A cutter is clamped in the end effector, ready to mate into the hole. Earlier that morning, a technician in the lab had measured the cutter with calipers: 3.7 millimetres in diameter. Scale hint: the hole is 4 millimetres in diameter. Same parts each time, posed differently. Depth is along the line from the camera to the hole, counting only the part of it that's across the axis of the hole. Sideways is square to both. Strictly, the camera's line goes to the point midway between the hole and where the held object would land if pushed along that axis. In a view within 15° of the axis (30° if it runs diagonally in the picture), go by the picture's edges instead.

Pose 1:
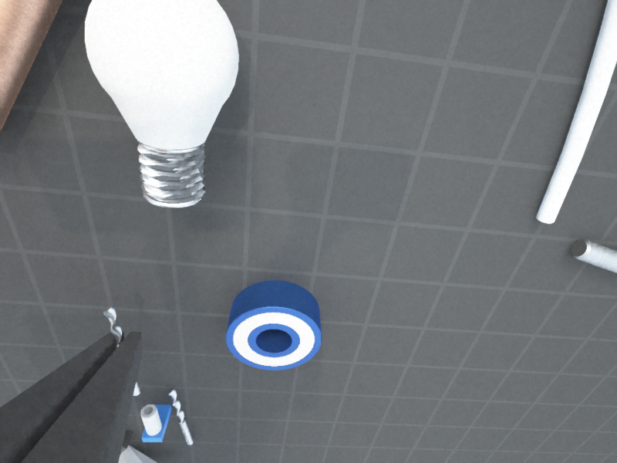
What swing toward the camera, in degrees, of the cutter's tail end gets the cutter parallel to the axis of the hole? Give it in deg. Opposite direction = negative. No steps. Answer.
0

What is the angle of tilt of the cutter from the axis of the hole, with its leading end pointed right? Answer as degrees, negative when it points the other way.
0

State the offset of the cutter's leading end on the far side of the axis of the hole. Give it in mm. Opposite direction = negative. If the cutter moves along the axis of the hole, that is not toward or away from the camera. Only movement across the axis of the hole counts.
-4.0

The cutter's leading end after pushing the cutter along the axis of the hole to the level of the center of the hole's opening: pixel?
(146, 420)

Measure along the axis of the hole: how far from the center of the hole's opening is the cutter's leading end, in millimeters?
21.9 mm

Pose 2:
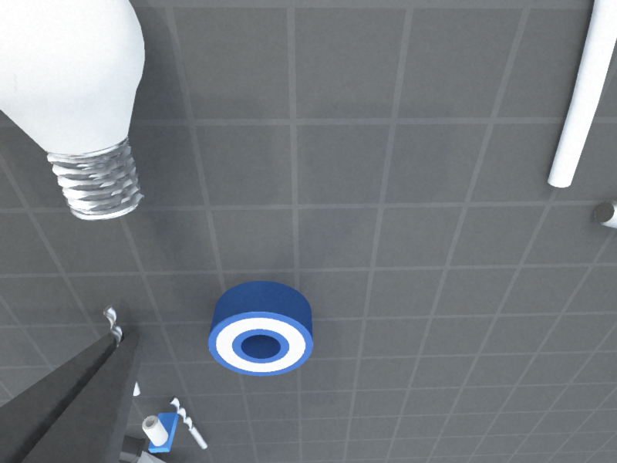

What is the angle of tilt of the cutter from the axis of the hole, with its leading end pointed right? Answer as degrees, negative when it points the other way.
-7

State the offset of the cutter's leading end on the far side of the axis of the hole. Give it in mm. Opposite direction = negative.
1.8

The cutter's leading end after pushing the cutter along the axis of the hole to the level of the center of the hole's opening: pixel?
(152, 416)

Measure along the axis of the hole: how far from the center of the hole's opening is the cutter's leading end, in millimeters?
20.7 mm

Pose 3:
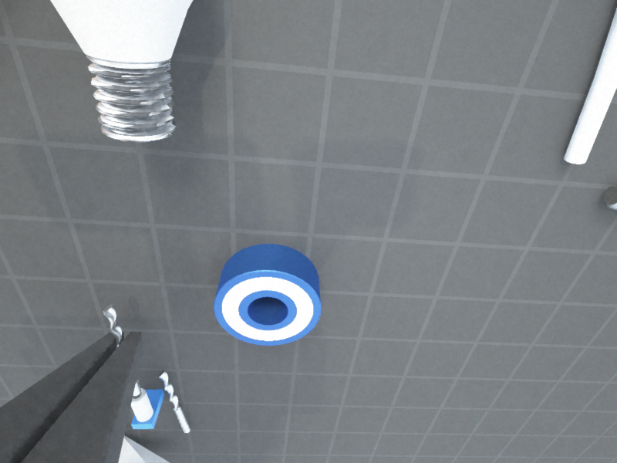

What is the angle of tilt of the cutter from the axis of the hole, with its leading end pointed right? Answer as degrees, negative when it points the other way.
-2

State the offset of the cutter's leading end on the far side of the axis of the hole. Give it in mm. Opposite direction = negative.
-1.2

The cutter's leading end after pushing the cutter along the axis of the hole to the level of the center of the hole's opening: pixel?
(138, 396)

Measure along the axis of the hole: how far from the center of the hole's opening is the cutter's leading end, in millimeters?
3.0 mm
